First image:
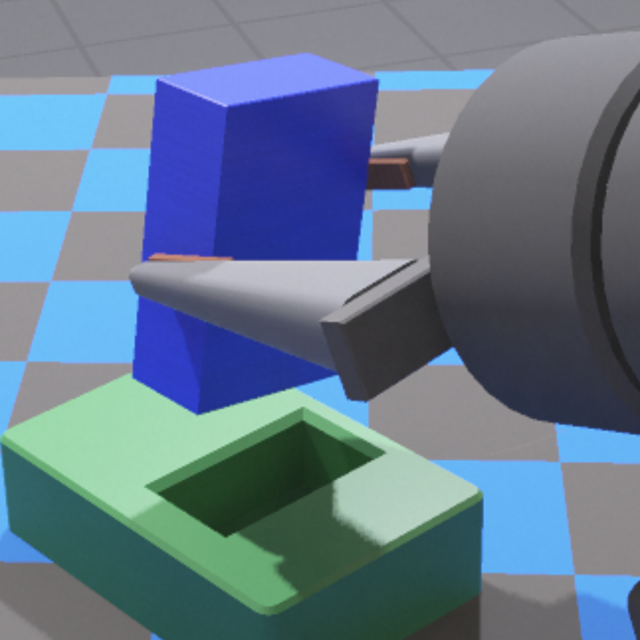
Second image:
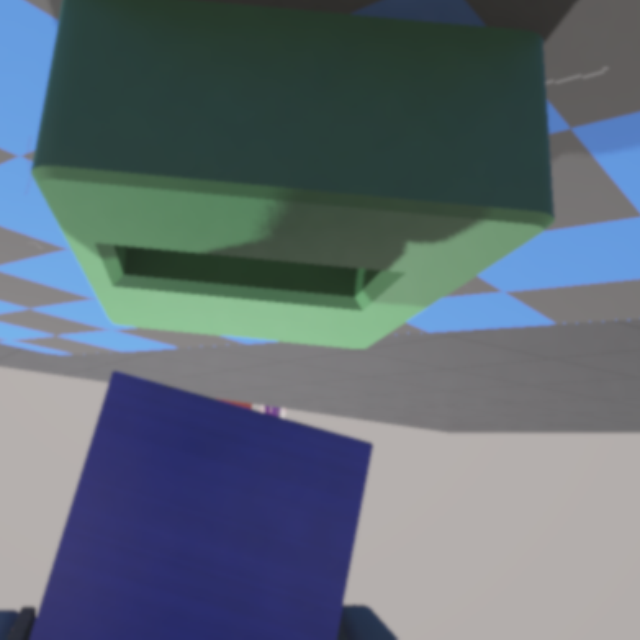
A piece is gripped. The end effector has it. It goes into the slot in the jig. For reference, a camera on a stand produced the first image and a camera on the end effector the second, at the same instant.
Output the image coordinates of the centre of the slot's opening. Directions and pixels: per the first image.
(265, 469)
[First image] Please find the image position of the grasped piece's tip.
(238, 376)
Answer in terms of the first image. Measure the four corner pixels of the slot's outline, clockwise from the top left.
(155, 486), (302, 412), (375, 452), (226, 530)
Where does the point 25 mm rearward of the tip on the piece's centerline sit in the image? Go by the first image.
(249, 271)
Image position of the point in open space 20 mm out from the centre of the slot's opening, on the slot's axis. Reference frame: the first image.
(263, 392)
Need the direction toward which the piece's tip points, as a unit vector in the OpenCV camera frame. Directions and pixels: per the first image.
[-0.06, 0.92, 0.39]
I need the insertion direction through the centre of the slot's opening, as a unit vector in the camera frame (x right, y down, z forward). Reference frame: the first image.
[0.08, 0.87, 0.48]
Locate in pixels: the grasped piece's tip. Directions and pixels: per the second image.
(236, 410)
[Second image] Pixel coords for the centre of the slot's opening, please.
(242, 280)
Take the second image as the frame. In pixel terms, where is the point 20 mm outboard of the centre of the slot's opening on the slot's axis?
(233, 398)
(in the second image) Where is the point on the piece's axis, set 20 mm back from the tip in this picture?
(206, 531)
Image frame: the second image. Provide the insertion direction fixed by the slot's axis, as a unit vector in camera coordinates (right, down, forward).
[0.10, -0.95, 0.30]
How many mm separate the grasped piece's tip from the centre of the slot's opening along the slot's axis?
21 mm
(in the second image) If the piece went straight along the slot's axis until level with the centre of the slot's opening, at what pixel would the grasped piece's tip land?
(246, 290)
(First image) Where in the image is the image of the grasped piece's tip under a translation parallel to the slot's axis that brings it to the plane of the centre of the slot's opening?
(241, 458)
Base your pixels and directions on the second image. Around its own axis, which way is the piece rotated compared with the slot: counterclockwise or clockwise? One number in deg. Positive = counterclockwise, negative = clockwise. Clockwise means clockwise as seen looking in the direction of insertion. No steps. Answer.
0
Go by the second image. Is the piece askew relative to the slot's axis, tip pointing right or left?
right
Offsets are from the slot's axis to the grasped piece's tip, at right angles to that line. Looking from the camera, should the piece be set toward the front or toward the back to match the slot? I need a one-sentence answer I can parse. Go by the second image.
It should be set toward the front.
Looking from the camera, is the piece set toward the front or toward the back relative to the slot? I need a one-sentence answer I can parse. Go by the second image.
It is set toward the back.
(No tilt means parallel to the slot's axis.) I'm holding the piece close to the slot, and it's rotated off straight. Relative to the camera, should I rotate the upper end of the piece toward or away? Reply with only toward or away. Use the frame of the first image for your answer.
toward
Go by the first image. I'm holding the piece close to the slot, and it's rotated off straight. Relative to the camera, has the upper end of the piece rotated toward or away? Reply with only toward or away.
away
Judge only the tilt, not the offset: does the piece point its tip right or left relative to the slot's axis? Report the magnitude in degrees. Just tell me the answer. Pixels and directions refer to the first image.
7 degrees left
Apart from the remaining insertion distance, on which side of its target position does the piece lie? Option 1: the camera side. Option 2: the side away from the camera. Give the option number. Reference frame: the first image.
2
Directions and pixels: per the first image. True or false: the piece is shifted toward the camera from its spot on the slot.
False
